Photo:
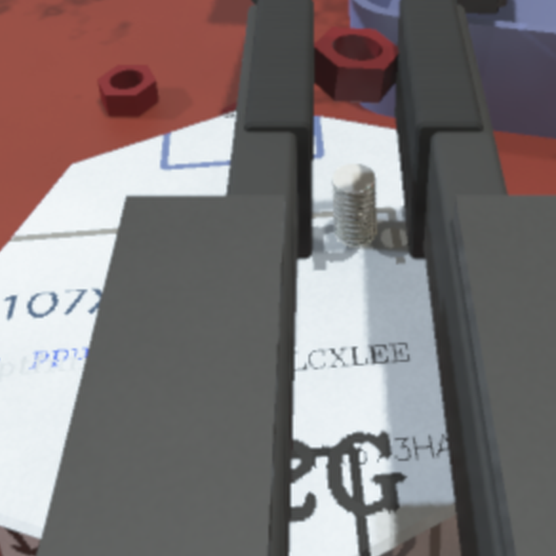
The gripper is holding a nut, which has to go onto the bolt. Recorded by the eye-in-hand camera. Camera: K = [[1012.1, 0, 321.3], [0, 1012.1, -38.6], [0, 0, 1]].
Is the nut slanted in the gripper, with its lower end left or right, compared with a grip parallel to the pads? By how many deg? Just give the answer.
left, 6°
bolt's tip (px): [354, 176]
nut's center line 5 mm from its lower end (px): [356, 56]
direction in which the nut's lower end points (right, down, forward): [-0.11, 0.90, 0.43]
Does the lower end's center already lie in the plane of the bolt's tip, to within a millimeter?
no
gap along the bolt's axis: 20.5 mm
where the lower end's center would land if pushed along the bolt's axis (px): [354, 176]
